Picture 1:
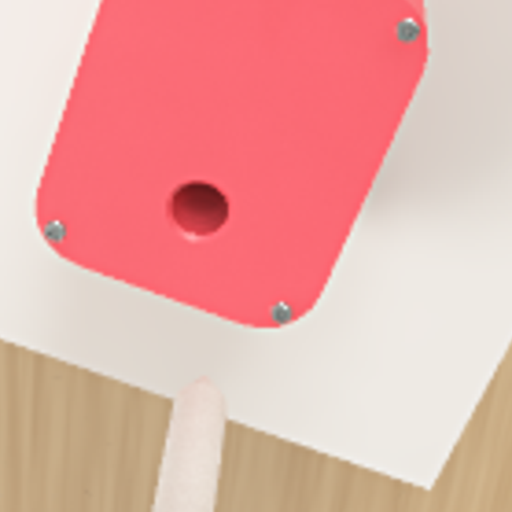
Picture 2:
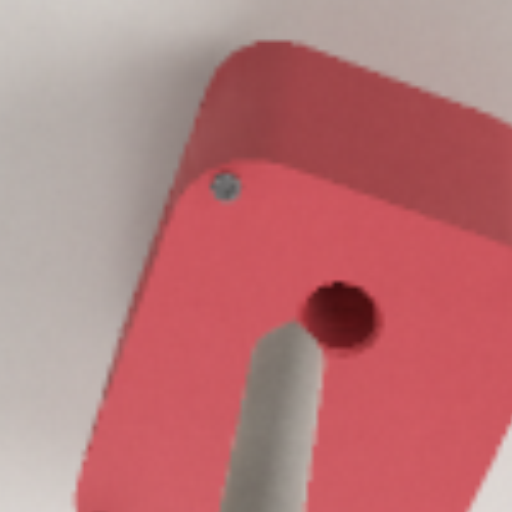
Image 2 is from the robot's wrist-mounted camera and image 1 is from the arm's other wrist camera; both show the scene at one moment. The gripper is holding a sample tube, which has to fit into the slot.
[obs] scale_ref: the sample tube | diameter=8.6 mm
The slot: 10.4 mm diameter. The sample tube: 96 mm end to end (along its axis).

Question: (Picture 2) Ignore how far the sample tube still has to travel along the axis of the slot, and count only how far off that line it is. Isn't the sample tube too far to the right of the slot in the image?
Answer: No

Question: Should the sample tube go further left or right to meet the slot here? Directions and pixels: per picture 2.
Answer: right

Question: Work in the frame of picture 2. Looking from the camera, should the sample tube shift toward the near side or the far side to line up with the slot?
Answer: Far side
